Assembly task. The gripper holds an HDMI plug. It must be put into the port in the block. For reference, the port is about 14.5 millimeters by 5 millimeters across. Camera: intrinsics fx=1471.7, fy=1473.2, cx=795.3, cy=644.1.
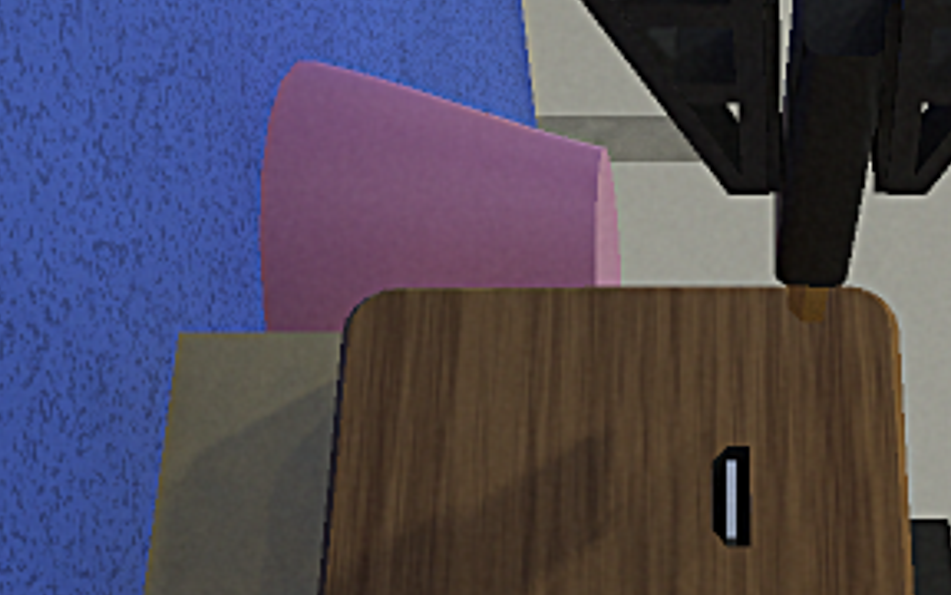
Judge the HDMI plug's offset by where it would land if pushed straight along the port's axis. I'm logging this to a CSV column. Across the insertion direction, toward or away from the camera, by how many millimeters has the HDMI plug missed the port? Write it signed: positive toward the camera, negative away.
-23.3
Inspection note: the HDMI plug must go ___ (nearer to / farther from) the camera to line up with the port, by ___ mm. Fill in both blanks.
Nearer to, 23.3 mm
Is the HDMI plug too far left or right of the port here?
right
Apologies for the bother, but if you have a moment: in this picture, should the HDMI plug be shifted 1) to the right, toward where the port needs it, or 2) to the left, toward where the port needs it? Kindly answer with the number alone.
2
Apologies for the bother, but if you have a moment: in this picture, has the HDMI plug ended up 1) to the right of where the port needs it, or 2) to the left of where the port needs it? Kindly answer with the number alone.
1
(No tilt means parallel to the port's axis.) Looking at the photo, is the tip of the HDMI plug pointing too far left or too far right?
It's pointing too far left.
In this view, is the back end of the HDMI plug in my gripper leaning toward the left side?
No
